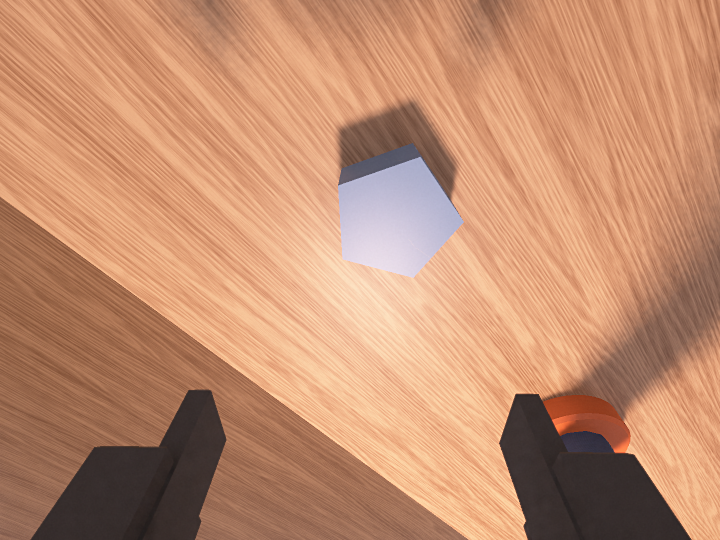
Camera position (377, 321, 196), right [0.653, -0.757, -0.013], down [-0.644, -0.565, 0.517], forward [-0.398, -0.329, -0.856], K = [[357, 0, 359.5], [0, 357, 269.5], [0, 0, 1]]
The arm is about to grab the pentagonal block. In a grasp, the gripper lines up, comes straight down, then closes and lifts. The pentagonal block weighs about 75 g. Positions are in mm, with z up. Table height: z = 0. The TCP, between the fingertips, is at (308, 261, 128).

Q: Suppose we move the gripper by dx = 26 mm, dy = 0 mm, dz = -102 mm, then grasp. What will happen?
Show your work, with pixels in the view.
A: Open fingertips: (316, 216) and (480, 217)
Their height above the table: 25 mm
Way in: clear.
The fingers overlap it by 5 mm from their tips.
Width at the pads: 62 mm
Once gripped, the pads press on it head-on.
Weight: about 75 g
Center of mass: (393, 212), 2 mm horizontally from the middle of where it's gripped
The pads can hold that.
Answer: It's held firmly, and lifts cleanly.

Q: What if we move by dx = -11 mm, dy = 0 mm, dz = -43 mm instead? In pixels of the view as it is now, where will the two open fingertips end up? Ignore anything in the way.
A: (244, 334) and (448, 336)
